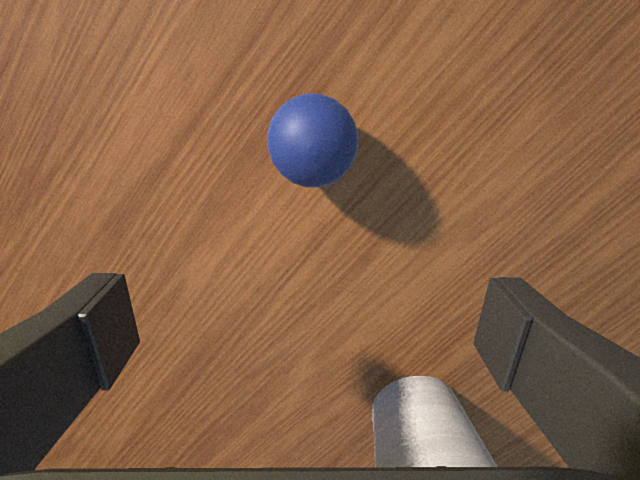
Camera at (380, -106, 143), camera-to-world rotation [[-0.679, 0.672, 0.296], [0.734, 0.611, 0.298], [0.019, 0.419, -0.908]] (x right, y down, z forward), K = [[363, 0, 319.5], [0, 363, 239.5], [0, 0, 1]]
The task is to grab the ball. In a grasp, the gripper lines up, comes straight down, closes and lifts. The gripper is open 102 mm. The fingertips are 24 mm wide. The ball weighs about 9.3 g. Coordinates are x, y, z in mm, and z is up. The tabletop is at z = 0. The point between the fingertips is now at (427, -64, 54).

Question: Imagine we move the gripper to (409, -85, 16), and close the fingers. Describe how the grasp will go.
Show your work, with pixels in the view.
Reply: Open fingertips: (156, 179) and (442, 184)
Their height above the table: 16 mm
Way in: clear.
The fingers overlap it by 15 mm from their tips.
Width at the pads: 30 mm
Once gripped, the pads press on it about 15° from head-on.
Weight: about 9.3 g
Center of mass: (312, 142), 9 mm horizontally from the middle of where it's gripped
The pads can hold that.
Answer: It's held firmly, and lifts cleanly.

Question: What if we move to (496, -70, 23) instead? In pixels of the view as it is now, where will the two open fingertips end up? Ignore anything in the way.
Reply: (67, 355) and (310, 356)
